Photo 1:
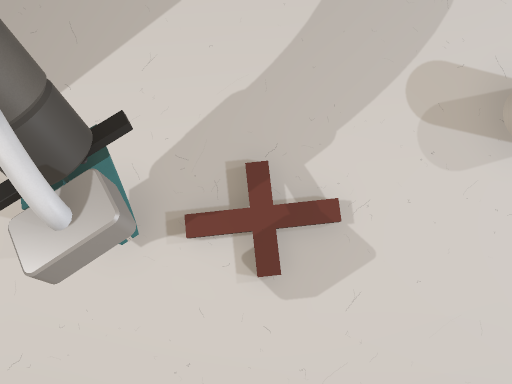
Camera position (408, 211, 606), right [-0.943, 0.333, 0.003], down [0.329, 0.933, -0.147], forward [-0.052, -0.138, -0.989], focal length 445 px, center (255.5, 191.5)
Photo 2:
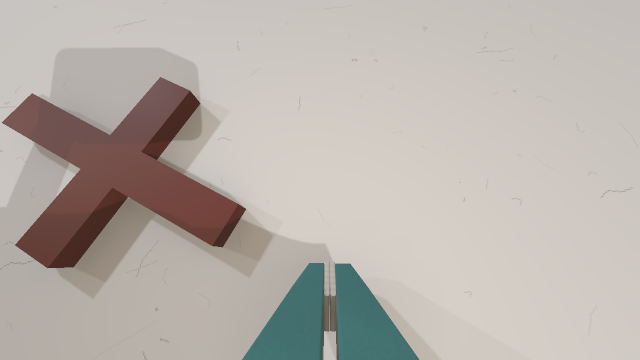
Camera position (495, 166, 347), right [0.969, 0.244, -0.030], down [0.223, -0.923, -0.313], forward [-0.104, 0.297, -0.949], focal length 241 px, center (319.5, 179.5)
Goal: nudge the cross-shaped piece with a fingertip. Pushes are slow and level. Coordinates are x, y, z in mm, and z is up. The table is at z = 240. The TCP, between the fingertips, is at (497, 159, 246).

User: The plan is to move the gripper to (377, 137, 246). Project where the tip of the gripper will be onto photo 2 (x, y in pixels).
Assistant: (35, 256)

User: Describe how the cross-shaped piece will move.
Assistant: It slides, and turns clockwise by about 20° (seen from above).

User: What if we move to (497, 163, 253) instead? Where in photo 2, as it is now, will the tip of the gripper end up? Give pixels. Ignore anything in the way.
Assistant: (332, 268)

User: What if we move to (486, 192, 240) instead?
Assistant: (322, 194)
